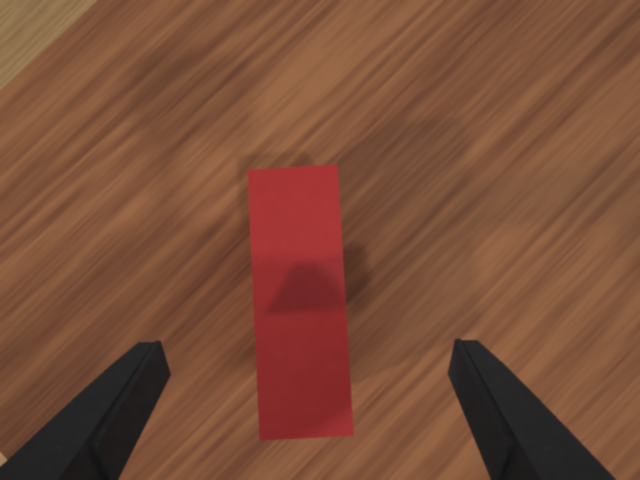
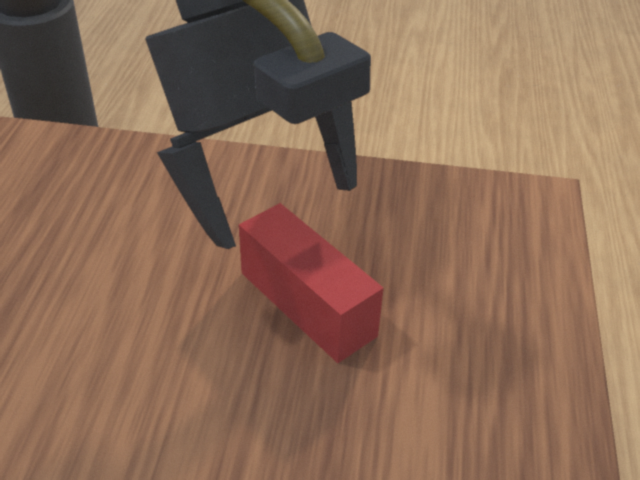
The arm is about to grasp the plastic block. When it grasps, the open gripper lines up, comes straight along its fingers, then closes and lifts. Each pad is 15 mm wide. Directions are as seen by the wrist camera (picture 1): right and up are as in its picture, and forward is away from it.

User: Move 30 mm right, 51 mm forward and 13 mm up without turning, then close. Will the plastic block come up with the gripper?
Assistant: No
